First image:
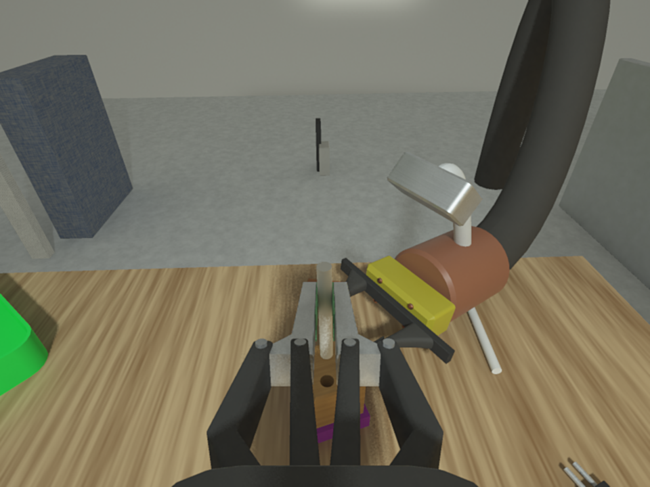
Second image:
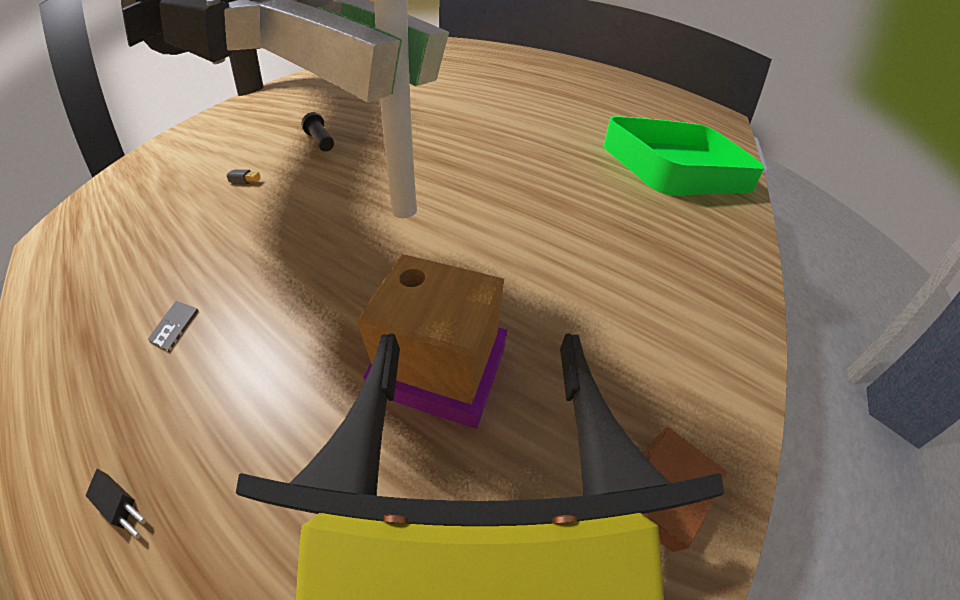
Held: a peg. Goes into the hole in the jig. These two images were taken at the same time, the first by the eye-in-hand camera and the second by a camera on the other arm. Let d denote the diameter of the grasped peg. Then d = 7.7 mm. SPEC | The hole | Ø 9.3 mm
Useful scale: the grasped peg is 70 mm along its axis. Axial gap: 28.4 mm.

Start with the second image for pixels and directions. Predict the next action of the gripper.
It's lined up and straight, so push it straight in.
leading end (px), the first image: (326, 353)
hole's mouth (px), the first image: (327, 381)
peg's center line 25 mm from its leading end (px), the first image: (325, 326)
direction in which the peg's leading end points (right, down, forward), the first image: [0.02, 0.80, 0.59]
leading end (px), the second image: (404, 211)
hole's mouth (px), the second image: (412, 277)
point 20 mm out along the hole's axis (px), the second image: (406, 233)
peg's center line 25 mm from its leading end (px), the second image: (397, 135)
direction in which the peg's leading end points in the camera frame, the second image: [-0.04, 0.68, 0.73]
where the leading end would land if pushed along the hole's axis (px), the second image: (412, 277)
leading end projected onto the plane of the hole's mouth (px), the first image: (326, 381)
